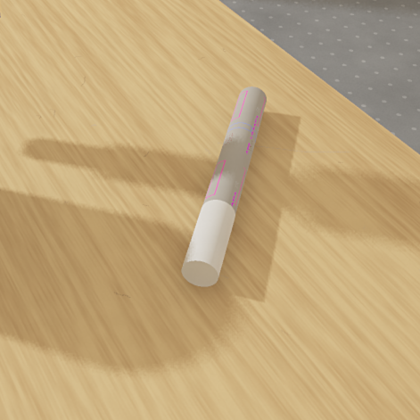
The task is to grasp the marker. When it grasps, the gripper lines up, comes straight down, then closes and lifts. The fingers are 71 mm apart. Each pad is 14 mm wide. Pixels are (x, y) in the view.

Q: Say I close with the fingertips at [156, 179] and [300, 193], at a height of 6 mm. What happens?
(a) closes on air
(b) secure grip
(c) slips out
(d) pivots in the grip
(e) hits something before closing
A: b
